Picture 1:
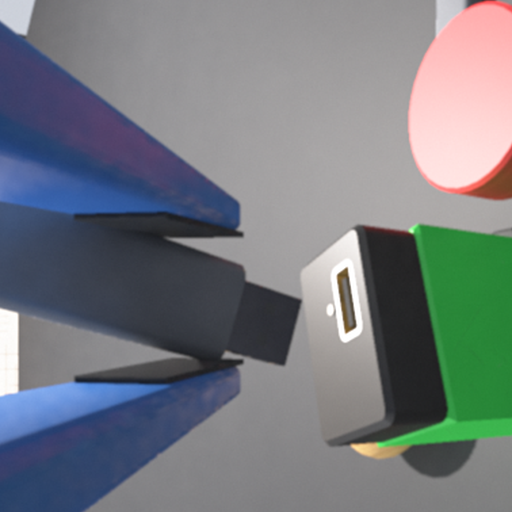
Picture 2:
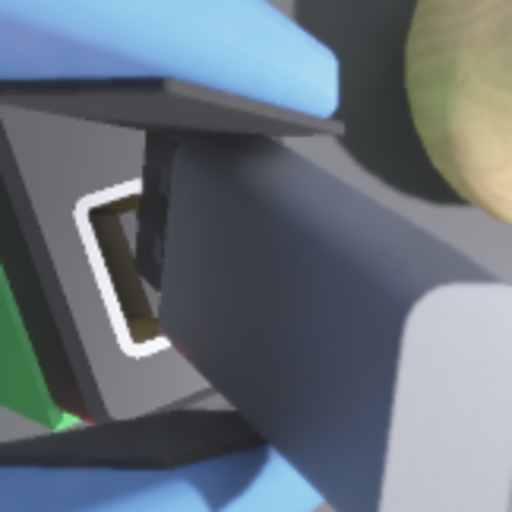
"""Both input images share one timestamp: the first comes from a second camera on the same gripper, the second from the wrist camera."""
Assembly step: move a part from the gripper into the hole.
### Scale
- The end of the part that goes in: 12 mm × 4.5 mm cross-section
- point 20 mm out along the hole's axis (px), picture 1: (248, 294)
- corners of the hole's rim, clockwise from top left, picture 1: (334, 274), (348, 264), (358, 328), (344, 336)
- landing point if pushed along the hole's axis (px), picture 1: (350, 333)
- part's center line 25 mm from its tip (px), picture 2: (284, 290)
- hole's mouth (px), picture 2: (137, 268)
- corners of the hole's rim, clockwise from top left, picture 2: (84, 209), (141, 190), (188, 325), (133, 347)

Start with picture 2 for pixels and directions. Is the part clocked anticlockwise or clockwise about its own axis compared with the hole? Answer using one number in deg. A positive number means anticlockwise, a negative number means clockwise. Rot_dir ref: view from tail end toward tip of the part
-20
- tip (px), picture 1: (288, 332)

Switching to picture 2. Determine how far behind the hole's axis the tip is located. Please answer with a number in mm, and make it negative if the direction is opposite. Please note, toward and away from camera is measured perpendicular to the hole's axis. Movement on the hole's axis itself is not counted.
-2.4
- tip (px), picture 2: (167, 197)
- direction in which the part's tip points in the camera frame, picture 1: [0.78, 0.28, 0.56]

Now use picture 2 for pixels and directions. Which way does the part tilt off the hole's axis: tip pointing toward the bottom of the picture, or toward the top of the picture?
up

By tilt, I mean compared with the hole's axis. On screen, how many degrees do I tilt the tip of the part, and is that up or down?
14°, down
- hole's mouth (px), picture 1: (346, 300)
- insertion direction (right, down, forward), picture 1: [0.82, 0.05, 0.57]
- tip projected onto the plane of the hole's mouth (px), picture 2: (116, 196)
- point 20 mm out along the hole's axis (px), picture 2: (221, 281)

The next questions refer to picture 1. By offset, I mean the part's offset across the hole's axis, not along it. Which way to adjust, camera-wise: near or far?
Far.

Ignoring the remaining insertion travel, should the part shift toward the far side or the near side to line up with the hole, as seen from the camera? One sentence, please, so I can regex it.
It should shift toward the far side.
